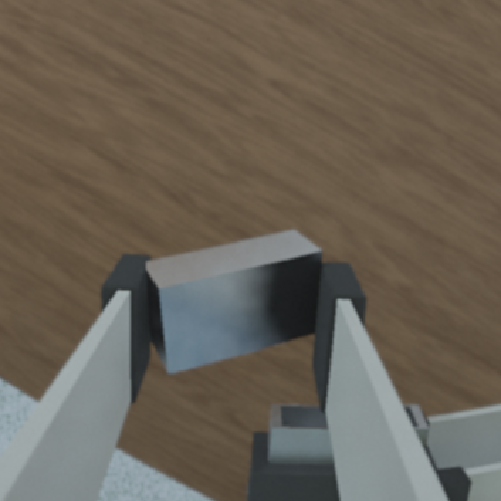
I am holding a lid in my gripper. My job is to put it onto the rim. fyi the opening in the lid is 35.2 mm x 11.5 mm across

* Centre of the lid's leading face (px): (236, 339)
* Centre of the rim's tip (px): (348, 417)
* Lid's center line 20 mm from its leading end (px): (232, 262)
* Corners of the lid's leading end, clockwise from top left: (151, 344), (295, 308), (321, 333), (168, 374)
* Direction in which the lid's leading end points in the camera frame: [0.09, 0.95, 0.29]
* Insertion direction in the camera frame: [-0.02, 0.99, 0.14]
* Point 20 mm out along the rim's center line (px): (358, 335)
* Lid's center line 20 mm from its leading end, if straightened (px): (240, 257)
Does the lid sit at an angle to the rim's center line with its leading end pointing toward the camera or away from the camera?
Away
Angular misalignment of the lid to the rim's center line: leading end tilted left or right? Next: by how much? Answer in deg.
Right, 4°
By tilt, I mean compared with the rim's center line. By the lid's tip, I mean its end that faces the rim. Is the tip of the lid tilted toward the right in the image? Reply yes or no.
yes
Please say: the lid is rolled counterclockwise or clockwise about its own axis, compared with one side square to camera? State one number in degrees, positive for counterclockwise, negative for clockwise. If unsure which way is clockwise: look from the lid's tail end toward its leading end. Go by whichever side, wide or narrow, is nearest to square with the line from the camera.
20
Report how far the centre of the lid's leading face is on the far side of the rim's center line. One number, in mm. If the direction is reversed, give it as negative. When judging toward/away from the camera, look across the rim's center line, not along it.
10.4
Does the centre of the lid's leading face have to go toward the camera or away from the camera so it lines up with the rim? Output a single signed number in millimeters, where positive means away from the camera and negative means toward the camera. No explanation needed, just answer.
-10.4
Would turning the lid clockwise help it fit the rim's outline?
Yes.
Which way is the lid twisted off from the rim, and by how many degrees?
Counterclockwise, 23°
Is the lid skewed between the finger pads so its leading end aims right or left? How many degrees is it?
Right, 5°
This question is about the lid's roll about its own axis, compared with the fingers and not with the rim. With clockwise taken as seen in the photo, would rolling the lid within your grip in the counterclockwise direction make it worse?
Yes
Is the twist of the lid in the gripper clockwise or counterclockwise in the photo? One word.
counterclockwise
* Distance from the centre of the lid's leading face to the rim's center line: 29.0 mm
